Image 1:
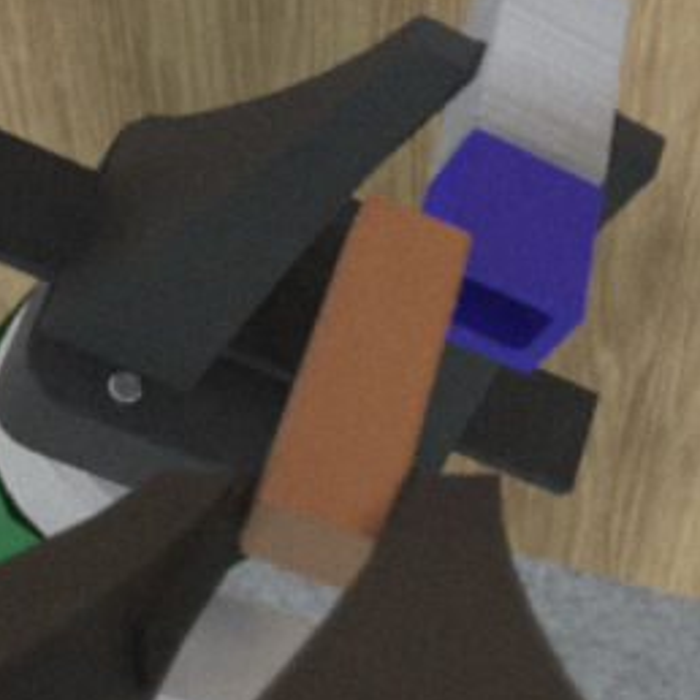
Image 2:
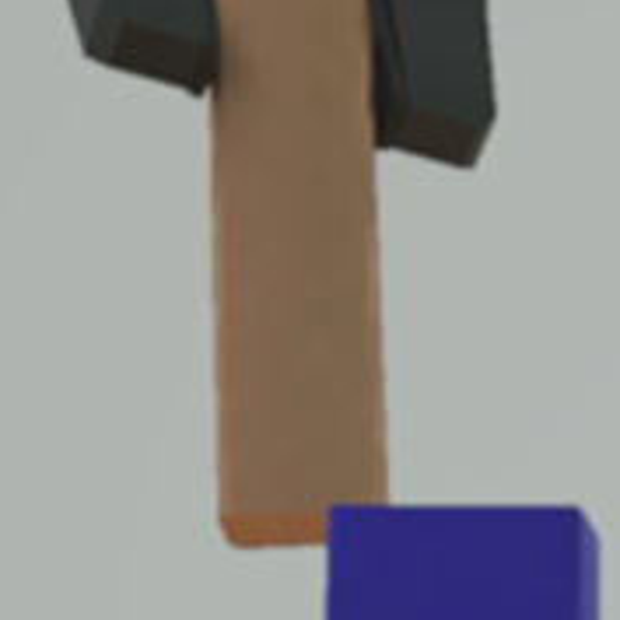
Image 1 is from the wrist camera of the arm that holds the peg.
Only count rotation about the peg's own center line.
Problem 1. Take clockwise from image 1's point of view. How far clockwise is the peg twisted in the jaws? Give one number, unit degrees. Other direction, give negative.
+25
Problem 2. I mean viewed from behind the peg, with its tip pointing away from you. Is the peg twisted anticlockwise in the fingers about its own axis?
no
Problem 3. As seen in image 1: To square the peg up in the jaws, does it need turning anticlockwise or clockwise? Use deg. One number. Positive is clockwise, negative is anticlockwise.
-25
